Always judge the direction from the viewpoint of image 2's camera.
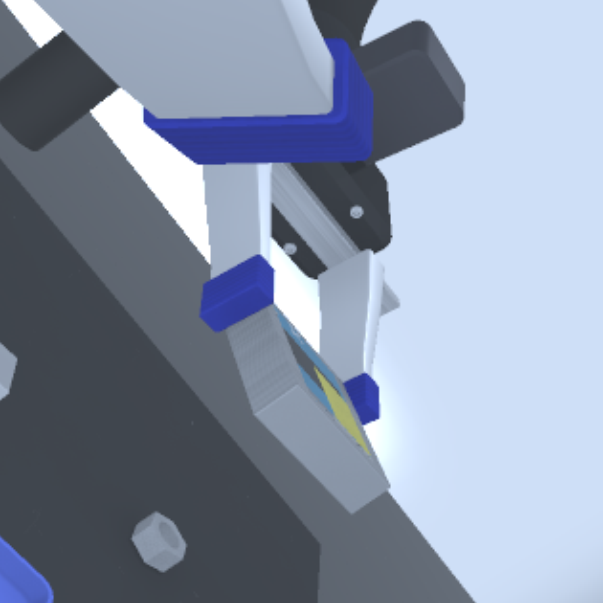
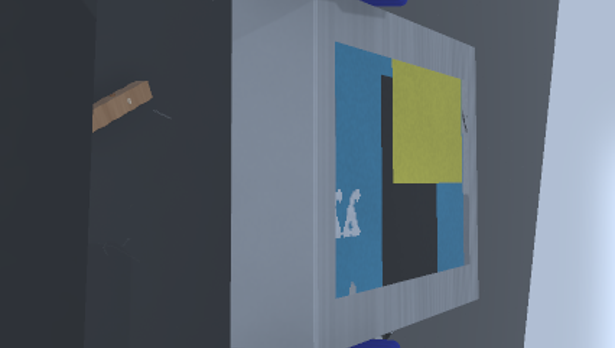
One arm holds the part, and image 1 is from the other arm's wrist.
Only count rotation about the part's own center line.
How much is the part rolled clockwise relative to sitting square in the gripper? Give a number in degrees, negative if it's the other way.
-2
